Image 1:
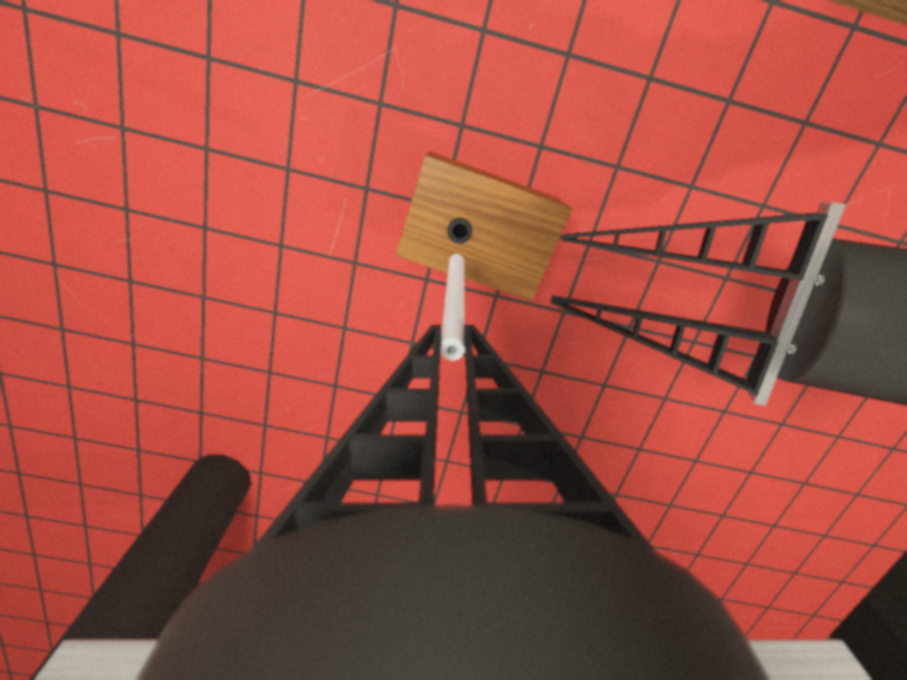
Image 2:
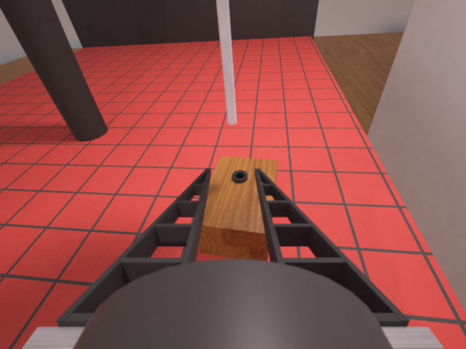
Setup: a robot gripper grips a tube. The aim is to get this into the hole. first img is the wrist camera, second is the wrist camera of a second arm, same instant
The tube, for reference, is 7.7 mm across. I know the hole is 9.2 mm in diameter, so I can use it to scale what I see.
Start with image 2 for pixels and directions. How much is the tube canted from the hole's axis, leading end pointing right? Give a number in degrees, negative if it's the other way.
0
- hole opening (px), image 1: [459, 231]
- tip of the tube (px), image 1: [456, 261]
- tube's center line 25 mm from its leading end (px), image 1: [455, 276]
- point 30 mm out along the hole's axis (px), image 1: [460, 242]
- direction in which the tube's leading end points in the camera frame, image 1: [0.02, -0.42, 0.91]
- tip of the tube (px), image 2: [232, 122]
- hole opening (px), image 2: [239, 175]
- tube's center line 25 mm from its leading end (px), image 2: [229, 93]
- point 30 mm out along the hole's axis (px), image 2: [238, 151]
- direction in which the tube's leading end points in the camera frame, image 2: [0.07, 0.76, 0.65]
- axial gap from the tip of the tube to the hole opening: 59.0 mm
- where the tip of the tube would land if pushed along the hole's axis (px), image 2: [236, 174]
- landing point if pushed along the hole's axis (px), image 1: [456, 236]
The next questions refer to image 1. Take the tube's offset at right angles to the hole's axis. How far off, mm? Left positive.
2.1 mm
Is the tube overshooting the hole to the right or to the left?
left
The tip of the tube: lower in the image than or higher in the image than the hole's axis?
lower
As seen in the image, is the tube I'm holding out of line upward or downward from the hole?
downward
